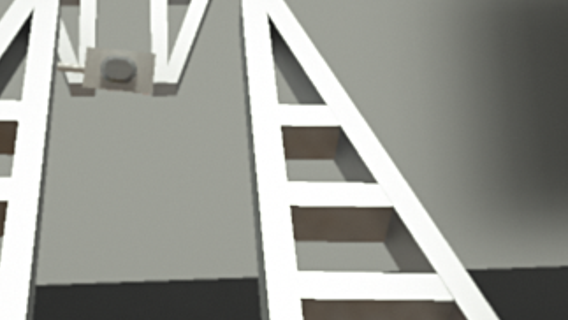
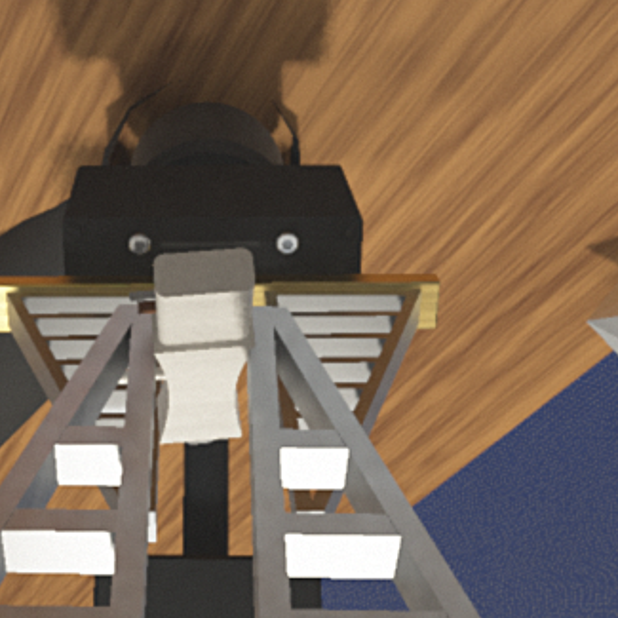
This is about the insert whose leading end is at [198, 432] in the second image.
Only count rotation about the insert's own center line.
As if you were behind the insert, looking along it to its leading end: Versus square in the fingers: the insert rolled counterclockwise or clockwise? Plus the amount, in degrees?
counterclockwise, 6 degrees
